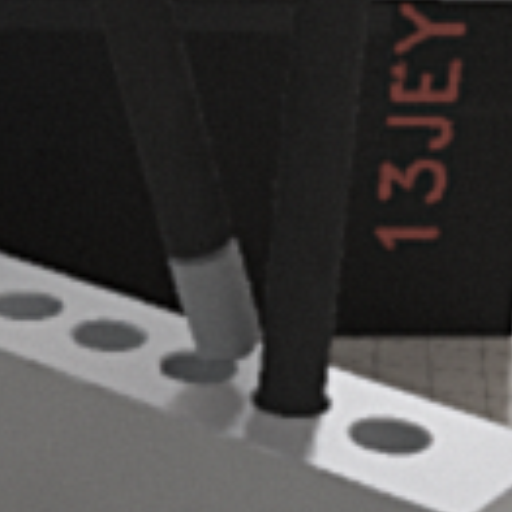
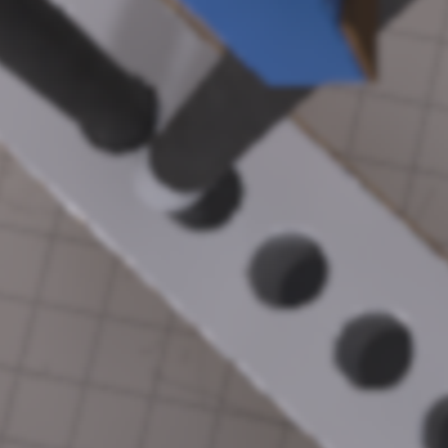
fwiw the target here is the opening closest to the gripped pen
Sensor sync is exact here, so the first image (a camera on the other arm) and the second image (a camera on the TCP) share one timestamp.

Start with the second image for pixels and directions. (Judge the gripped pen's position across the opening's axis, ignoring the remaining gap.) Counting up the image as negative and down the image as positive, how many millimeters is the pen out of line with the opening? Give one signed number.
-1 mm
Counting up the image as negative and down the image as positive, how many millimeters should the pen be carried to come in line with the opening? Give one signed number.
+1 mm
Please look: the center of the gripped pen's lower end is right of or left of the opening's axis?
left
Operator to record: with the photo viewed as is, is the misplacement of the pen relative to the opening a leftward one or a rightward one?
Leftward
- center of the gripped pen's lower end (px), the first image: (230, 351)
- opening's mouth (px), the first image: (197, 366)
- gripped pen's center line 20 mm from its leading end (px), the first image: (190, 205)
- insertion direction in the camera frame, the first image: [-0.05, 0.89, 0.45]
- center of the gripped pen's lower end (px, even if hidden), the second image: (167, 177)
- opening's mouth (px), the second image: (203, 191)
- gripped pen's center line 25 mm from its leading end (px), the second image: (200, 142)
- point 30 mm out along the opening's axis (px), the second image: (153, 148)
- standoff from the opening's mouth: 3 mm
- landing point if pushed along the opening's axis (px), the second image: (171, 180)
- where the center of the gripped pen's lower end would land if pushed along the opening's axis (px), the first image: (229, 371)
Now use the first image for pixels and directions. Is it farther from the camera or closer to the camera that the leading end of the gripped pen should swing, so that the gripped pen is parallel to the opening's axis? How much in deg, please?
3 deg closer
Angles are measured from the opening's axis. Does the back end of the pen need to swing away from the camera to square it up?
Yes
